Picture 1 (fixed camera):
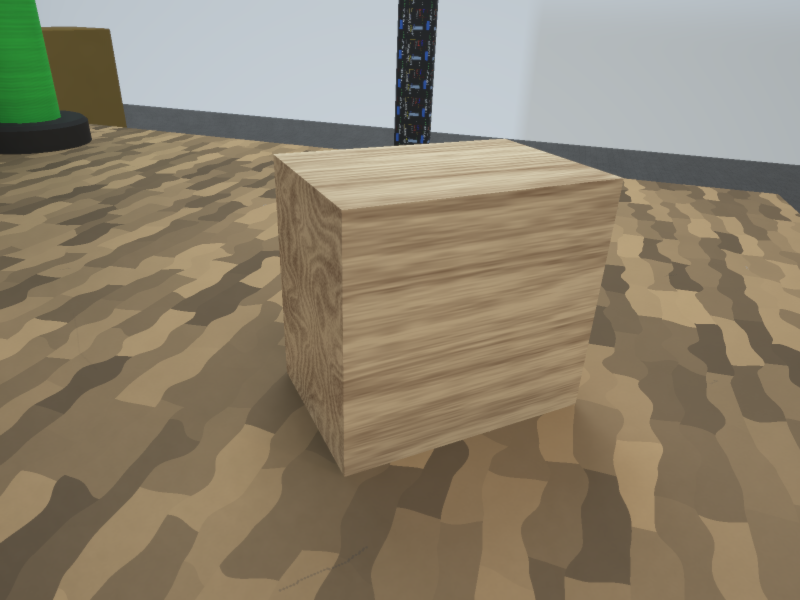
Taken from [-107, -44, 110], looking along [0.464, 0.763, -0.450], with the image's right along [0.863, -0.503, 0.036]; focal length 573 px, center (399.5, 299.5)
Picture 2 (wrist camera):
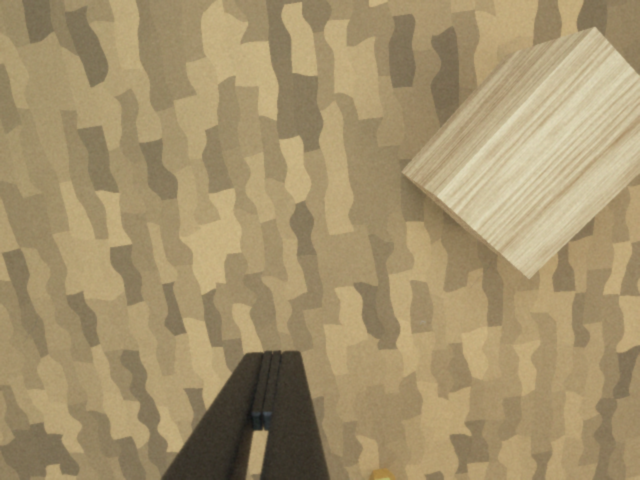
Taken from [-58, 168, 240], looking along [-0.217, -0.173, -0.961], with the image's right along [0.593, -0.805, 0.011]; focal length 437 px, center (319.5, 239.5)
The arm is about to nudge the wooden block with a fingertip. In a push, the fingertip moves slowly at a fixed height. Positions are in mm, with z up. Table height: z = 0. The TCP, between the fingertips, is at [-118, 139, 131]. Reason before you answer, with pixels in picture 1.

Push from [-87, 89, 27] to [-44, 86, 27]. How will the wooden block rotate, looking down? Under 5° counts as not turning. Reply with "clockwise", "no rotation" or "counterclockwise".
Center of mass: [434, 287]
Path: [195, 363] to [351, 331]
Looking along the push, its line passes 1 mm left of the center of mass.
That leaves almost no lever to turn it.
Answer: no rotation
